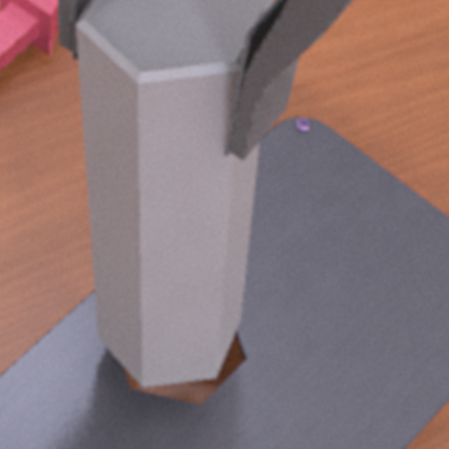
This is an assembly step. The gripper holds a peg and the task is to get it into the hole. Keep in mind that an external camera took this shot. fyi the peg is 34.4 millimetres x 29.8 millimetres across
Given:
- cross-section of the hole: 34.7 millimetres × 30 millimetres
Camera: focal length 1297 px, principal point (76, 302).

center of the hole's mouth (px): (178, 342)
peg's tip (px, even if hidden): (169, 331)
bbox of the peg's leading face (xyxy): [107, 280, 231, 383]
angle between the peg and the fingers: 8°
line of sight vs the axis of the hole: 26°
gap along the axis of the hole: 8.8 mm
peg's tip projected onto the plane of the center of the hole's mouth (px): (165, 346)
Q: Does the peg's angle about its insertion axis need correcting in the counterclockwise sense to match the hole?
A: No.
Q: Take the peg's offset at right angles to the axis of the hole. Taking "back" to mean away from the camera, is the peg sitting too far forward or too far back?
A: too far forward
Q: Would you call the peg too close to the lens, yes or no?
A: Yes
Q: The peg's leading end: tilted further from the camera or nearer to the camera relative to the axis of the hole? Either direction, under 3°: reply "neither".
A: nearer
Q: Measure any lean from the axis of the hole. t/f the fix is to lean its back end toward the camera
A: true
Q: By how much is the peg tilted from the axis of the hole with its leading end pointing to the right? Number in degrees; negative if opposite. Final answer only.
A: 6
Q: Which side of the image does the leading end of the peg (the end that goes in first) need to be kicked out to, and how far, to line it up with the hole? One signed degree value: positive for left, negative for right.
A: 6°
